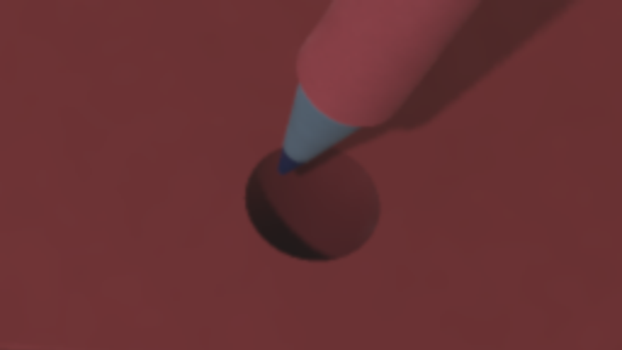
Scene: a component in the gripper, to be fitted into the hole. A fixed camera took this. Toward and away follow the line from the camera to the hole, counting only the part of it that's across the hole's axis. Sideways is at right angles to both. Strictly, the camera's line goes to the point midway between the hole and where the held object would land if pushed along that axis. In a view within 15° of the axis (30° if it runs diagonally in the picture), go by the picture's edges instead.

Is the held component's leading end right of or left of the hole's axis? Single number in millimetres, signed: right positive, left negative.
-4.0

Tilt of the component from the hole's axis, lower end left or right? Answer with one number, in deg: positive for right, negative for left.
-10

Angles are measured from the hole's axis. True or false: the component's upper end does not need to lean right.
true

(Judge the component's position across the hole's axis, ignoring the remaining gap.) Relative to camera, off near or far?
Far

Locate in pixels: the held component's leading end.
[282, 170]

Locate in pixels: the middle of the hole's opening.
[312, 201]

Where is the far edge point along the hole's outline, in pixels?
[332, 147]

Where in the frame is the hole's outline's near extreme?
[292, 257]

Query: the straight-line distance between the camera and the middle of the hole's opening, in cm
40.6 cm

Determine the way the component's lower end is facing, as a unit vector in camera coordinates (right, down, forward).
[-0.23, 0.37, 0.90]

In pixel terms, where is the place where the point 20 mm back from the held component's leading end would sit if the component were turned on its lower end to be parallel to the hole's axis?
[319, 66]

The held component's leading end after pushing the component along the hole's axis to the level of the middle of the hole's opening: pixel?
[280, 176]
